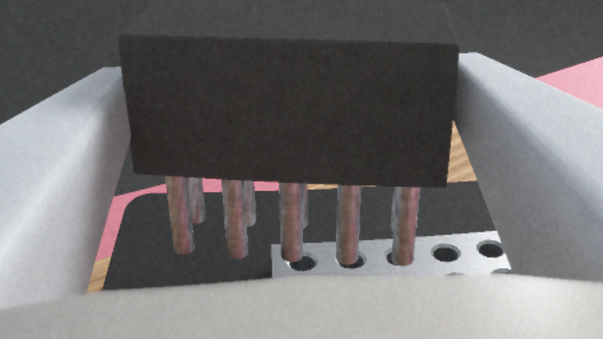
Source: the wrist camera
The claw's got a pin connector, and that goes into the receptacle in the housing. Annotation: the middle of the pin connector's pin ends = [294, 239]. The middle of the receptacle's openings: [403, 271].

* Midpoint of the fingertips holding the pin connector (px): [291, 81]
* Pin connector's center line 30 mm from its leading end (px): [292, 52]
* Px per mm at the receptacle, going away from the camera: 3.9
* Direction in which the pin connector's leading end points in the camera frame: [0.00, 0.93, 0.36]
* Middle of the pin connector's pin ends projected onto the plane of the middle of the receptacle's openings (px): [295, 282]
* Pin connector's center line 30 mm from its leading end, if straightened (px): [292, 52]
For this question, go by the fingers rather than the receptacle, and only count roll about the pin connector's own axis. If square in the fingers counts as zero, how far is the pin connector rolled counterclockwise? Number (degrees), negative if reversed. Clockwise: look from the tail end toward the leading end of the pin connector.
-7
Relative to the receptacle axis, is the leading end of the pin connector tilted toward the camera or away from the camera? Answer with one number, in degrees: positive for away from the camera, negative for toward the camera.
0
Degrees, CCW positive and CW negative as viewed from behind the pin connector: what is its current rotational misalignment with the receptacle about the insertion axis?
-8°
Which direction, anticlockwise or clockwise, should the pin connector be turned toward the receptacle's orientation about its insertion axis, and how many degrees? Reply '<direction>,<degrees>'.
anticlockwise,8
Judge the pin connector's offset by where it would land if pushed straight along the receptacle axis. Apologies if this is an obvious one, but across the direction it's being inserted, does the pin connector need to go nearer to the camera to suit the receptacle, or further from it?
further
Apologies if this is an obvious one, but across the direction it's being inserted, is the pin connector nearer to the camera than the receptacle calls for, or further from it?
nearer
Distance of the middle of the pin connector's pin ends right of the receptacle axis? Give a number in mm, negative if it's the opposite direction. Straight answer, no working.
-17.0
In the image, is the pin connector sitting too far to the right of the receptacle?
No
